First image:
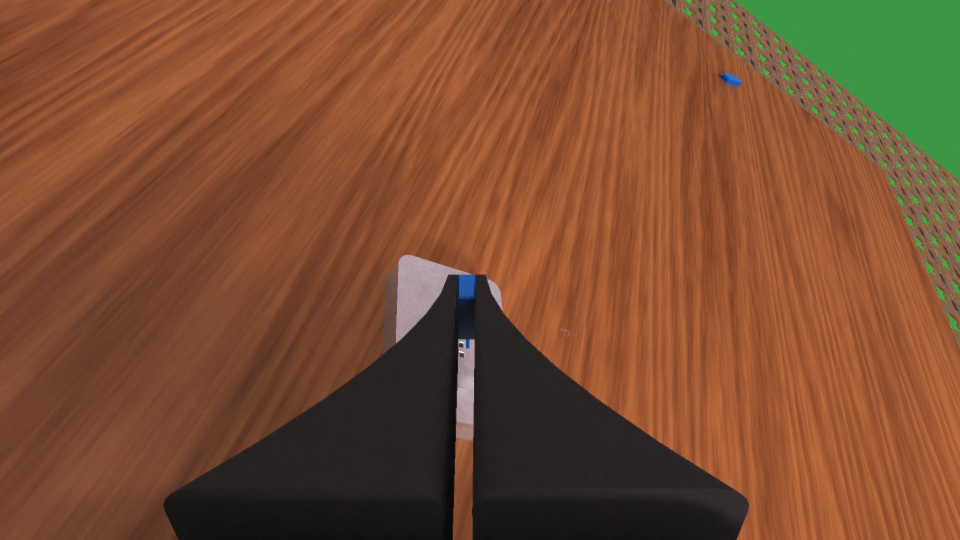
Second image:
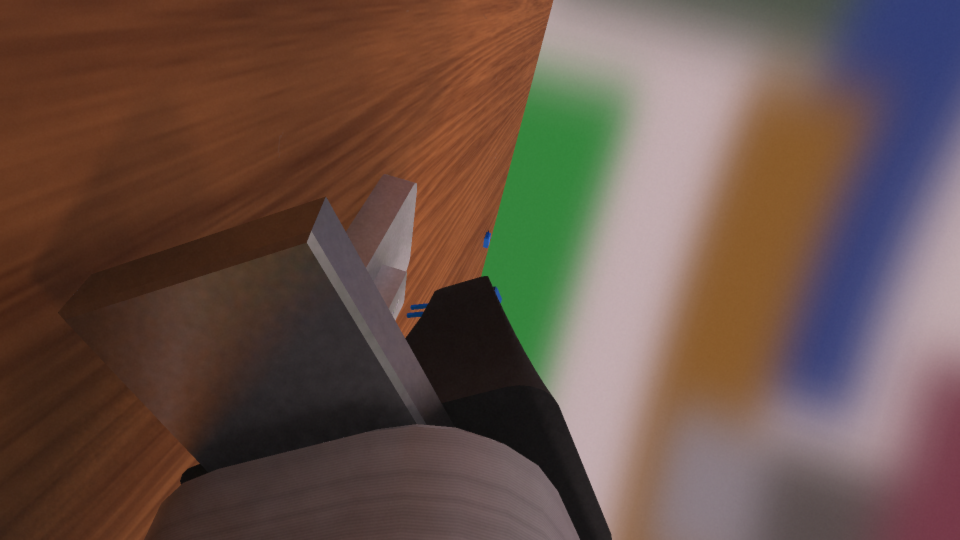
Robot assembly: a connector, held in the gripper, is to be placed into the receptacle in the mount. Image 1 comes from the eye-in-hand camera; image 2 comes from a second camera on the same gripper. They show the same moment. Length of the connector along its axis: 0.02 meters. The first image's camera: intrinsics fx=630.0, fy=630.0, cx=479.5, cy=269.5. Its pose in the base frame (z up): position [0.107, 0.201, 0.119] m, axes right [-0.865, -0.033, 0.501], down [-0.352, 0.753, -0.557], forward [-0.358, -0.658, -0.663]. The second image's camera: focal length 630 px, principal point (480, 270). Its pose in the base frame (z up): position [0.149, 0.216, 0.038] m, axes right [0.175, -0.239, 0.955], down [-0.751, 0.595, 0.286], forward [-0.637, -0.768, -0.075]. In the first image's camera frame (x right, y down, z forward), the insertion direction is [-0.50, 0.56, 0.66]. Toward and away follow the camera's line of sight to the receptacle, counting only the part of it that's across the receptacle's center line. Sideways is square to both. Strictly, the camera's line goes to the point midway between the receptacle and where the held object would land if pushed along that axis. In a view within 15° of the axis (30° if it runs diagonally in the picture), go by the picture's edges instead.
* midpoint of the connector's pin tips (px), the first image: (468, 342)
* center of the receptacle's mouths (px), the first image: (461, 349)
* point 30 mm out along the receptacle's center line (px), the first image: (536, 276)
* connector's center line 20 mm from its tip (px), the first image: (466, 286)
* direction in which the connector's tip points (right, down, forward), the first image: [0.00, 0.64, 0.77]
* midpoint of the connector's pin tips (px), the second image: (409, 311)
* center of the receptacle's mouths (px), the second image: (395, 307)
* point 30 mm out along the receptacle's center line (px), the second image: (530, 349)
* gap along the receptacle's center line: 3.1 mm
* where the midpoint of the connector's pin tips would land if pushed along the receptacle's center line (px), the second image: (395, 307)
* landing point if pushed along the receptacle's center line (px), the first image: (461, 349)

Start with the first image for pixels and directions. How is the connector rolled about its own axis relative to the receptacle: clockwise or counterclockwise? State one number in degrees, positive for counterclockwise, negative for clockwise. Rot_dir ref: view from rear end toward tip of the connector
-3

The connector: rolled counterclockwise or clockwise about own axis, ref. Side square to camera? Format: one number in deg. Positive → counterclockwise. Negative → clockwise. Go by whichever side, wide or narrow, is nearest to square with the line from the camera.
-2

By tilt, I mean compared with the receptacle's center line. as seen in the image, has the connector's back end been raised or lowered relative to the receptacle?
it's been raised.

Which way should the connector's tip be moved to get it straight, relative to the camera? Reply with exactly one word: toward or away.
toward
